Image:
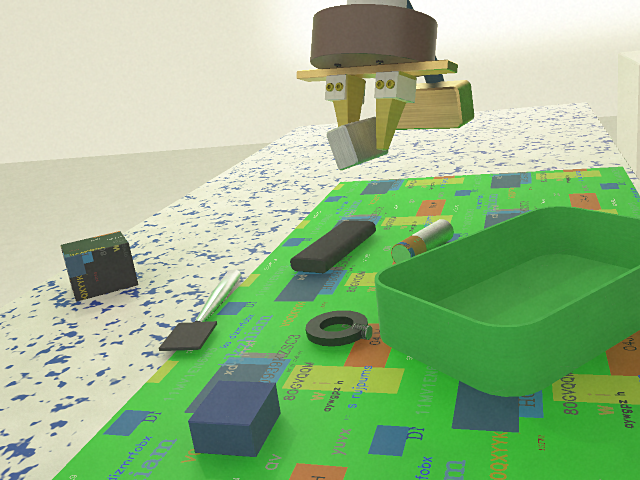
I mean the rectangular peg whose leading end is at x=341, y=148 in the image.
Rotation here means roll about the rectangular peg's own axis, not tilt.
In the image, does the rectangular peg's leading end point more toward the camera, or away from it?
toward
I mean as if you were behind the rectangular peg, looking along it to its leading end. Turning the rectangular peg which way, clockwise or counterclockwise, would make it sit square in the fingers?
counterclockwise
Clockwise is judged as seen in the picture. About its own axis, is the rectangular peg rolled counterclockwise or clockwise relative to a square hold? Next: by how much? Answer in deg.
counterclockwise, 18°
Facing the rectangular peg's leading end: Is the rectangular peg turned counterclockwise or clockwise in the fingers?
counterclockwise
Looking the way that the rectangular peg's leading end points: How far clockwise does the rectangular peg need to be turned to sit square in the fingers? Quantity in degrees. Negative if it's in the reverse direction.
-18
